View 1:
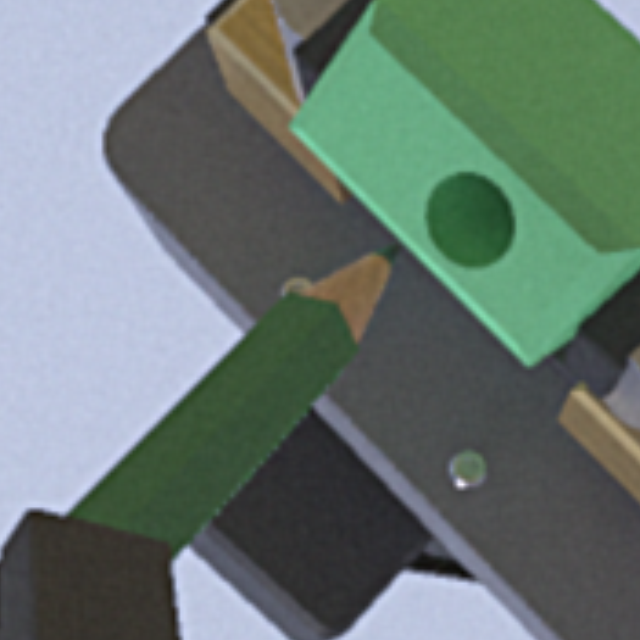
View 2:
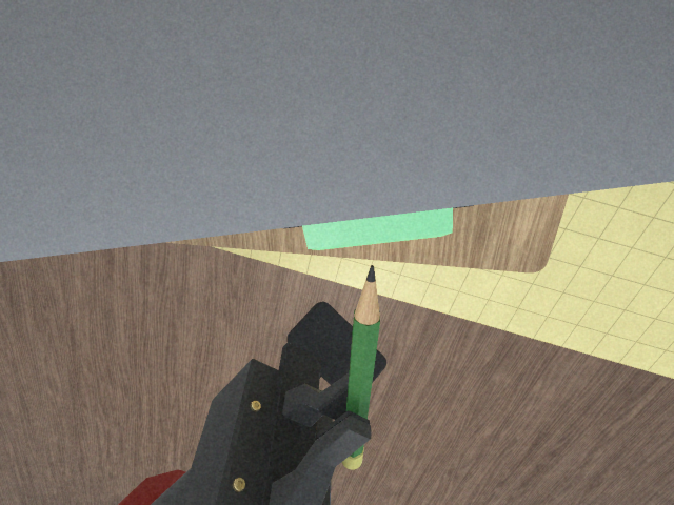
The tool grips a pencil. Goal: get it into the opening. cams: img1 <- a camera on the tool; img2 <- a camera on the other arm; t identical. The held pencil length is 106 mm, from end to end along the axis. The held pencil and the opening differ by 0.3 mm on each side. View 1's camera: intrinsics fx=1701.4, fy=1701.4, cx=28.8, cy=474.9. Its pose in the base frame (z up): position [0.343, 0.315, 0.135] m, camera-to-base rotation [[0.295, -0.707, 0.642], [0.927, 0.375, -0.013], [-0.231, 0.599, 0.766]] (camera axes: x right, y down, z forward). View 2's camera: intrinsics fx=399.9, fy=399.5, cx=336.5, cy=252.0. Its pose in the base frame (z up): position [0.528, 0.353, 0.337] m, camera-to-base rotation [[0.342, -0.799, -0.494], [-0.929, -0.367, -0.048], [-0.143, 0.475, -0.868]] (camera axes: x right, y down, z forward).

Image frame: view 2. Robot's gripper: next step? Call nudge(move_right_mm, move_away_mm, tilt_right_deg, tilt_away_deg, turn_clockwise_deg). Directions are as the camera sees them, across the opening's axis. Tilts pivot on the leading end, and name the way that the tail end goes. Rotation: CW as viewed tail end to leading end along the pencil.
nudge(-1.5, 0.9, 11, 0, 0)
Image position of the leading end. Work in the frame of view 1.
(395, 247)
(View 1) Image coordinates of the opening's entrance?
(469, 220)
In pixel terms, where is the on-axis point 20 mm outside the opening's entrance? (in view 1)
(362, 279)
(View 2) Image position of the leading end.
(372, 266)
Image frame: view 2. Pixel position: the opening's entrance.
(362, 232)
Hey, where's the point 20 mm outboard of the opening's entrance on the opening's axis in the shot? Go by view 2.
(370, 288)
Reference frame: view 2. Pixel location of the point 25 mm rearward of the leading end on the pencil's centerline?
(365, 328)
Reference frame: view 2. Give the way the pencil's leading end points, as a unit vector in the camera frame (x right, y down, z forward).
[0.03, -0.82, -0.57]
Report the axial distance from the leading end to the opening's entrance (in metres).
0.011
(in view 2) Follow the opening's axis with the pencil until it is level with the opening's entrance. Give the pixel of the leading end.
(368, 233)
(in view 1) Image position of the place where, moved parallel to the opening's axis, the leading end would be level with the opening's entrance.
(453, 215)
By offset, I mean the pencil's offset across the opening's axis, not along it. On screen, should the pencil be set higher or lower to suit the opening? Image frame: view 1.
lower
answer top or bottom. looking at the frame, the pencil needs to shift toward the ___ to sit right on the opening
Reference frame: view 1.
bottom
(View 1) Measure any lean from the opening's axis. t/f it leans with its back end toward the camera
true
